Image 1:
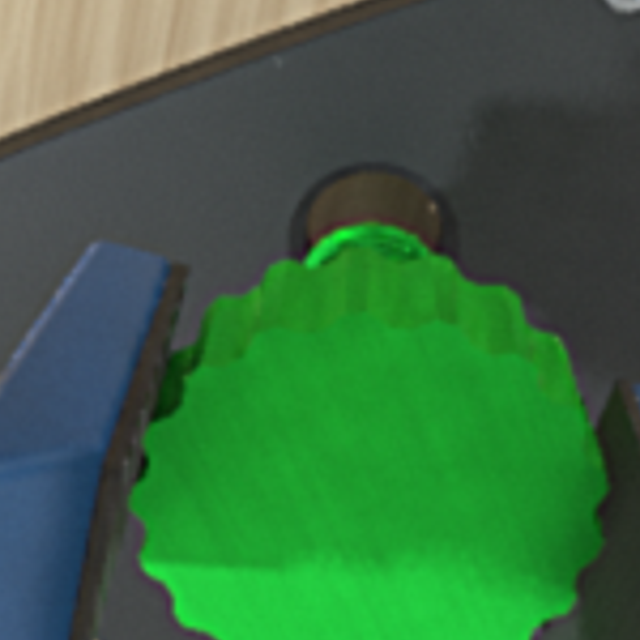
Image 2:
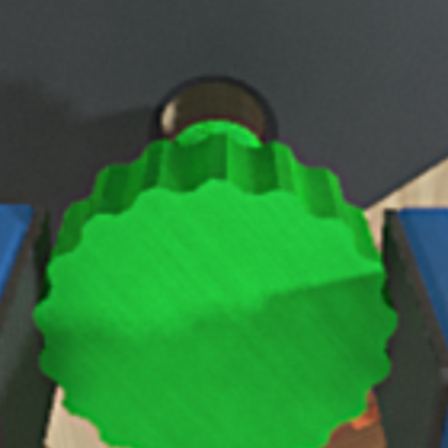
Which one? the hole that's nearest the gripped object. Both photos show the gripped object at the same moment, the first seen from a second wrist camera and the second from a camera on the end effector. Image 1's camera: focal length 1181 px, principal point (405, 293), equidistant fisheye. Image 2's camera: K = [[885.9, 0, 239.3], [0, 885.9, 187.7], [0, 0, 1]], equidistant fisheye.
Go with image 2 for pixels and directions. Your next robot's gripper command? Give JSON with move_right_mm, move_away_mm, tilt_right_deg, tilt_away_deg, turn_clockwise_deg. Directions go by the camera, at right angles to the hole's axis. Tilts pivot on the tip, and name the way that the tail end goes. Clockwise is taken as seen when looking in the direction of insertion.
{"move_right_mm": -0.4, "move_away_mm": 0.0, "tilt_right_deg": 0, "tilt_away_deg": 0, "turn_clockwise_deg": 0}
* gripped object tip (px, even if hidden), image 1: (370, 285)
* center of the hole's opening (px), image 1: (373, 243)
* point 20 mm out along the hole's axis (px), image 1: (374, 319)
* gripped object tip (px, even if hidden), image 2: (215, 167)
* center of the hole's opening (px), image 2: (213, 136)
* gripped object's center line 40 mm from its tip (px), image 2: (215, 322)
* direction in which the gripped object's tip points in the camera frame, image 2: [-0.02, -0.44, 0.90]
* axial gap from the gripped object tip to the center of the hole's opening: 12 mm
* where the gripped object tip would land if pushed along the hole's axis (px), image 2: (216, 136)
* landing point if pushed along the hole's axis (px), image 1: (370, 242)

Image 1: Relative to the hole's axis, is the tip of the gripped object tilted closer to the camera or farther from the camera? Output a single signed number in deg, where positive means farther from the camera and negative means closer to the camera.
0
